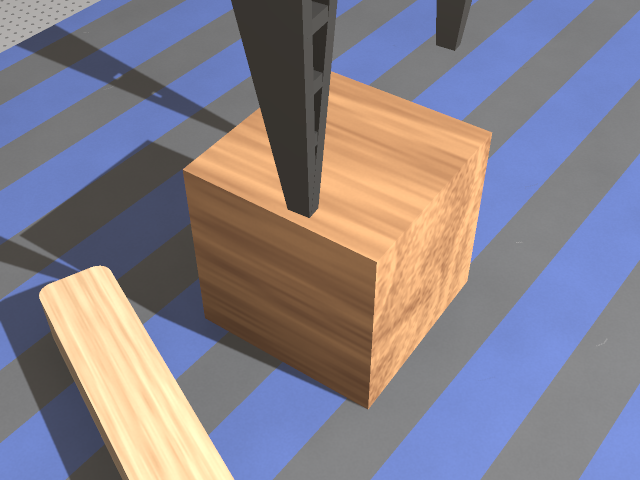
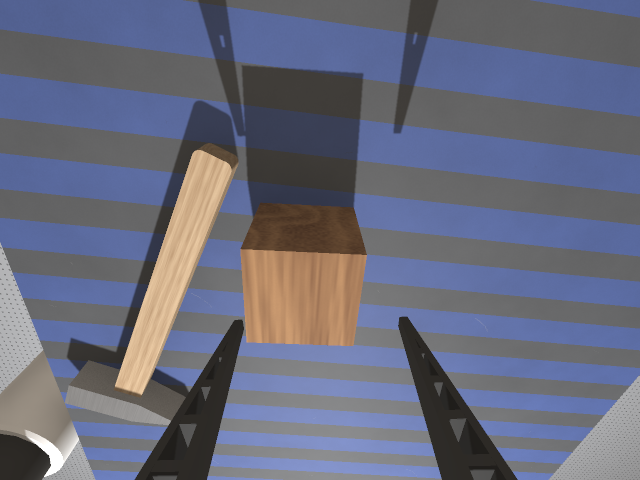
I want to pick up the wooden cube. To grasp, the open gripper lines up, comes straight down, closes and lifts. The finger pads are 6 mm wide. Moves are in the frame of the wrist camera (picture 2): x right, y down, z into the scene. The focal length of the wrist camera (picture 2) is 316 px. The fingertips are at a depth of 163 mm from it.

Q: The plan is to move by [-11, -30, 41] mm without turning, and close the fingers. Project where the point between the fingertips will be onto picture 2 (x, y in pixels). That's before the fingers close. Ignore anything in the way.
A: [303, 260]

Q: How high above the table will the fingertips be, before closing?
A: 18 mm

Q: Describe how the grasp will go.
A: It's held firmly, and lifts cleanly.
